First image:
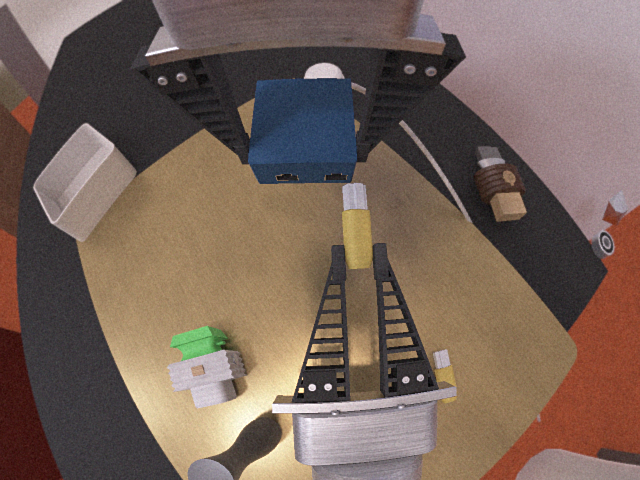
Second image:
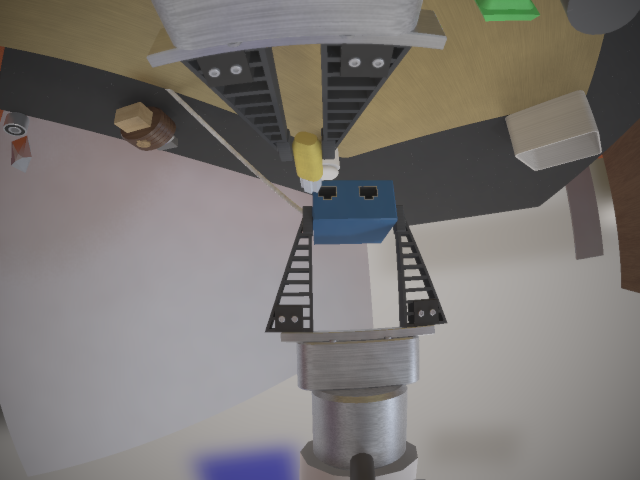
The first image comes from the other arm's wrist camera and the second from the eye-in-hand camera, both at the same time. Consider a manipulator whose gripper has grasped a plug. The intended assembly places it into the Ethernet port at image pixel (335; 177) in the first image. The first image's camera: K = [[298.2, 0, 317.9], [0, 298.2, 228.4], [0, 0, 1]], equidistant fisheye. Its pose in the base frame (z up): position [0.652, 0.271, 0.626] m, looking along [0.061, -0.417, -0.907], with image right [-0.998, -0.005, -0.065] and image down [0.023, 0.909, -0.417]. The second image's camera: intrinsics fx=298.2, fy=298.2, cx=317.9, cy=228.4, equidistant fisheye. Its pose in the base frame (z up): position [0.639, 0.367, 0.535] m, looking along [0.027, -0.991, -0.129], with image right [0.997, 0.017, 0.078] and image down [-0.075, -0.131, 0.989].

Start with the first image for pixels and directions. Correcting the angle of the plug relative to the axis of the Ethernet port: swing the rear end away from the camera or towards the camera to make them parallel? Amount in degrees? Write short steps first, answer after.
If it were straight, the plug would be seen about 68° from end-on
It's seen about 75° from end-on
Its rear end leans 75 - 68 = 7° away from the camera, so its tip points towards the camera
=> towards, 7°
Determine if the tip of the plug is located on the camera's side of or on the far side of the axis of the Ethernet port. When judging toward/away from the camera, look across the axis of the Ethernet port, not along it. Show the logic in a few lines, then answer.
The first image: tip at [353, 185], Ethernet port at [335, 177]
The second image: tip at [311, 186], Ethernet port at [327, 191]
Let g be the gap along the axis, d the offset away from the first image's camera, and s the offset to the right in the first image
s ≈ 10.1 mm
In the first image it looks 4.8 mm out along the axis: 0.92 g + 0.39 d - 0.01 s = 4.8
In the second image it looks 2.9 mm out along the axis: 0.44 g + 0.88 d - 0.16 s = 2.9
Solving: g = 4.0 mm, d = 3.1 mm
=> far side
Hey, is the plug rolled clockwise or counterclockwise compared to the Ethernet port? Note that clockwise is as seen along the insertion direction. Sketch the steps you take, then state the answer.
Across its tip, its midline runs from [345, 184] to [362, 186]
Matched to the Ethernet port, that would run from [343, 185] to [363, 185]
So it's rolled about 25° clockwise
=> clockwise
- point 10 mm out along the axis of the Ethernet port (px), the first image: [336, 193]
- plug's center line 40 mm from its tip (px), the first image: [358, 255]
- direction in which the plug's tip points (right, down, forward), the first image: [-0.05, -0.99, 0.13]
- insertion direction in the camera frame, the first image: [-0.01, -0.97, 0.23]
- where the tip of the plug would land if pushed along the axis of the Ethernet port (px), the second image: [311, 188]
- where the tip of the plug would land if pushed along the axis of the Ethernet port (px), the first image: [353, 179]
